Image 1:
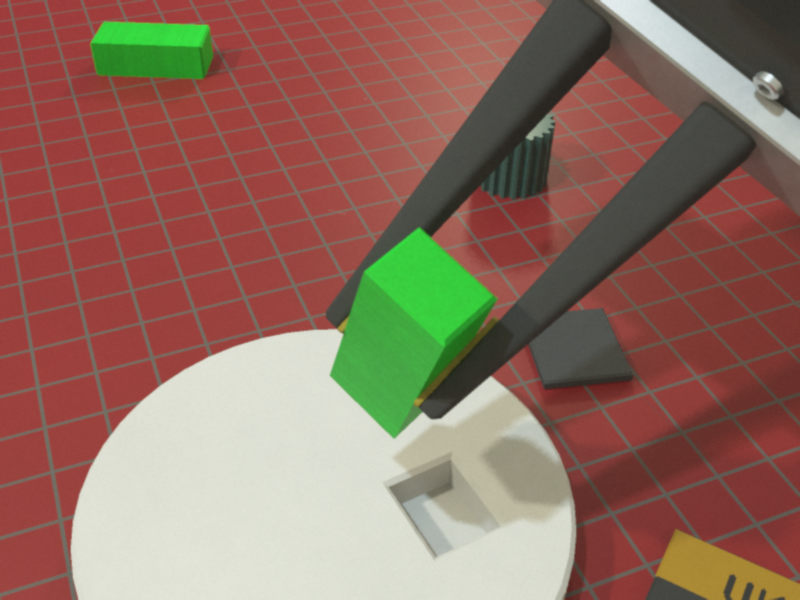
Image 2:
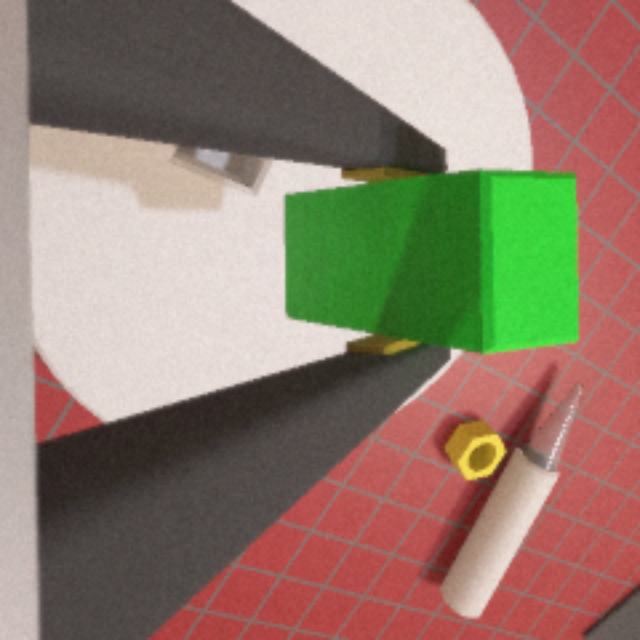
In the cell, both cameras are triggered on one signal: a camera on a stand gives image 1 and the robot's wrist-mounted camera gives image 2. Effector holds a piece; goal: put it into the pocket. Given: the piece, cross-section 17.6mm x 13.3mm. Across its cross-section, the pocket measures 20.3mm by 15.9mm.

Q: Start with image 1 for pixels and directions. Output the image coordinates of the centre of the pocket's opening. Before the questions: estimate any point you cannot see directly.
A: [443, 503]
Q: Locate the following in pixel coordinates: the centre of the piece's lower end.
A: [384, 387]
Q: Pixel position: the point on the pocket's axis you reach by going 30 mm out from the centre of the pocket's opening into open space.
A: [451, 408]
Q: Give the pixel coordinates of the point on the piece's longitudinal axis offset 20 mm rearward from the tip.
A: [405, 342]
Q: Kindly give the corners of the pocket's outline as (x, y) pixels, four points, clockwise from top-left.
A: [388, 483], [451, 456], [501, 523], [436, 554]
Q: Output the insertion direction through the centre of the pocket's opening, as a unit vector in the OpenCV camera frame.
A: [-0.02, 0.75, 0.66]
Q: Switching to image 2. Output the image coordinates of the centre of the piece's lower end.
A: [322, 254]
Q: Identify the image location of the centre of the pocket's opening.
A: [239, 123]
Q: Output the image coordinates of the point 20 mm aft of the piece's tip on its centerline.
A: [404, 256]
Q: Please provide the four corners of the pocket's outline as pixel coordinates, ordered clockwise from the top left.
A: [223, 49], [302, 89], [253, 190], [174, 158]
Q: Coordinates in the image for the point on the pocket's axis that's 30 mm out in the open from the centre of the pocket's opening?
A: [298, 168]
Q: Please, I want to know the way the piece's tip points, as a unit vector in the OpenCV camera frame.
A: [-0.51, 0.01, 0.86]
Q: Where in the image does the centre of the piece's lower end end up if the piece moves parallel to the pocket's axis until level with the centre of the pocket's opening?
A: [258, 193]
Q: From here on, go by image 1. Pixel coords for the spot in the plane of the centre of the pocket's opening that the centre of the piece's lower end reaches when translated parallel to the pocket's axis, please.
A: [383, 485]
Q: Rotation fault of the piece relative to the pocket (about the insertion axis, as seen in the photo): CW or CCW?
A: CCW
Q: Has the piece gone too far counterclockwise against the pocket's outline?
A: Yes
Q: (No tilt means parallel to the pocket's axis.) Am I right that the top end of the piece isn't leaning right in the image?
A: No
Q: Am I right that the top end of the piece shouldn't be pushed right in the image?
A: Yes
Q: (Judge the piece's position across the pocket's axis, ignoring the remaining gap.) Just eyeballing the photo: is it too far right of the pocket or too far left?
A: It's too far left.
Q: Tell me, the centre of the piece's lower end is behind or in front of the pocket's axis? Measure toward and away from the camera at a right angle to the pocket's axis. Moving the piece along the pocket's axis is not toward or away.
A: behind
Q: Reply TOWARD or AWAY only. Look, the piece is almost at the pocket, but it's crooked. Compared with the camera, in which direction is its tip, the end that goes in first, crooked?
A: AWAY
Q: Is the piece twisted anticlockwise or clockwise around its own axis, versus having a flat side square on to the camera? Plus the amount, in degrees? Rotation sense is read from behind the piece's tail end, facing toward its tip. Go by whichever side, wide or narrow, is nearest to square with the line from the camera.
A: clockwise, 21°
